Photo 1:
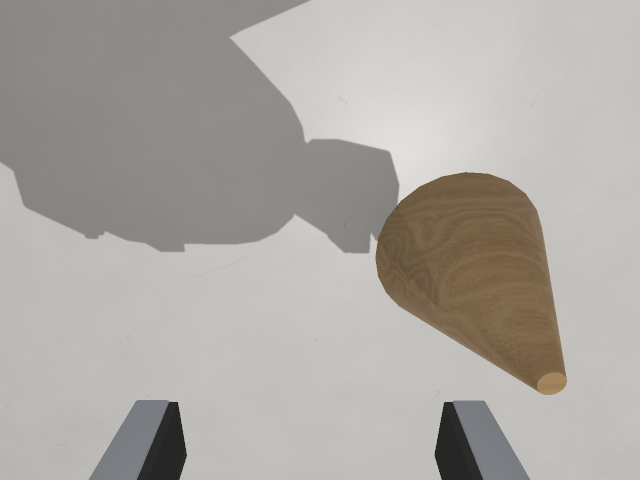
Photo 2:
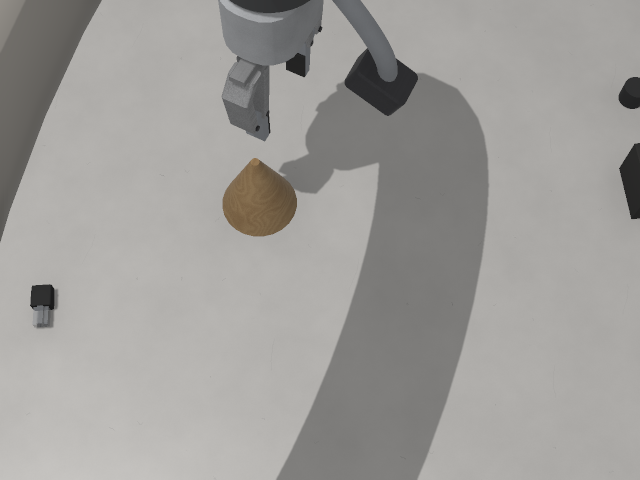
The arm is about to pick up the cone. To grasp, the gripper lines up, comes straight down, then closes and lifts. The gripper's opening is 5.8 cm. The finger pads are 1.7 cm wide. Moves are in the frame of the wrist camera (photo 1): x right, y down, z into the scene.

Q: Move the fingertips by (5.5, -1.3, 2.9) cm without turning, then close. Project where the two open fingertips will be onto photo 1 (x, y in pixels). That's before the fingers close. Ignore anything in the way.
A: (399, 339) and (593, 340)

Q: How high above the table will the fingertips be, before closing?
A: 4.2 cm

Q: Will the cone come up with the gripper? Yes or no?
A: Yes
